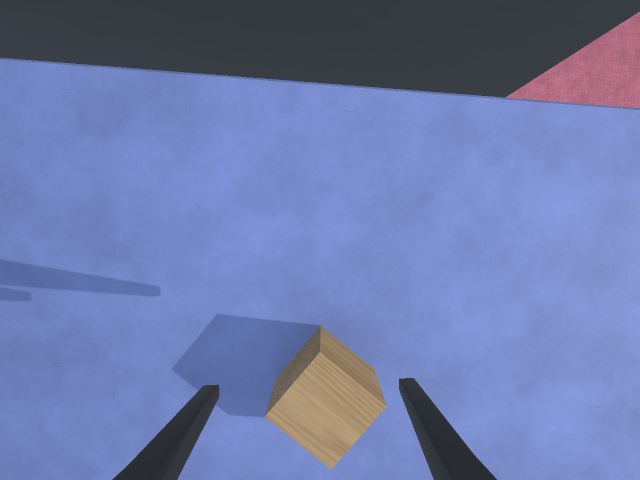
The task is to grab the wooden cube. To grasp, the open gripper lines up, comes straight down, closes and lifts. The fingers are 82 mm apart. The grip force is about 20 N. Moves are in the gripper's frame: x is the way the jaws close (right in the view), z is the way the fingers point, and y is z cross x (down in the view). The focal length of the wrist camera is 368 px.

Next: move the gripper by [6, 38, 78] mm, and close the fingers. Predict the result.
It's held firmly, and lifts cleanly.

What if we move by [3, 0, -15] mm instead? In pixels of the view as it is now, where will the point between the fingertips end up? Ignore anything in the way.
[315, 404]

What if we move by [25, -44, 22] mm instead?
[355, 280]

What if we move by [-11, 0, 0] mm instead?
[284, 388]

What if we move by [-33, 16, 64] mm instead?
[261, 366]
